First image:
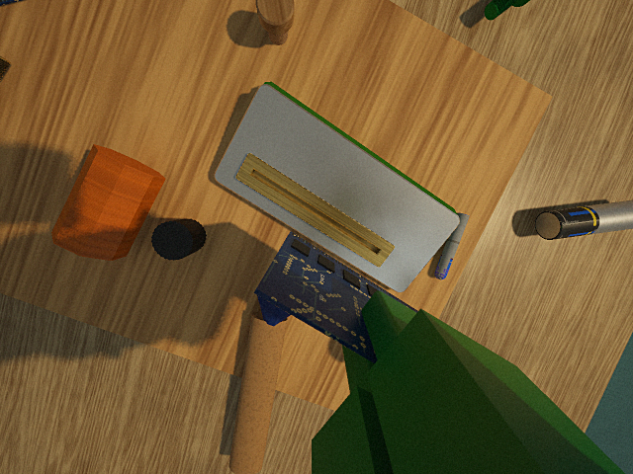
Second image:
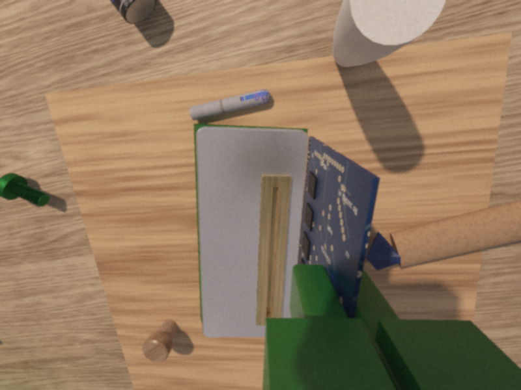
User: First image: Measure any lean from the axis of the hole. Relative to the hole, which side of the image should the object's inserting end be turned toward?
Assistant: Left
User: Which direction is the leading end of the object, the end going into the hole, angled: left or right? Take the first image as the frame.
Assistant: right
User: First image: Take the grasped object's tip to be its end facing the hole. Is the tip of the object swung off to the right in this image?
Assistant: Yes.
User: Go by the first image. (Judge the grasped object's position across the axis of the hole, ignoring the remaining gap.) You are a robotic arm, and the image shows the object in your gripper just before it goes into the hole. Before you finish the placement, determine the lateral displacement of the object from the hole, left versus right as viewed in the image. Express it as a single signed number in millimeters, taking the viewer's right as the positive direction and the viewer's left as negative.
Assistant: +18.7 mm
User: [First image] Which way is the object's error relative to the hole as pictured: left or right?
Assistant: Right
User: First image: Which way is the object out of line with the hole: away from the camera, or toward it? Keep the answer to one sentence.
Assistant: It is out of line away from the camera.
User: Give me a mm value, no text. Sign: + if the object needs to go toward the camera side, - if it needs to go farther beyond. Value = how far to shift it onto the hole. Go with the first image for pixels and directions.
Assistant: 33.5
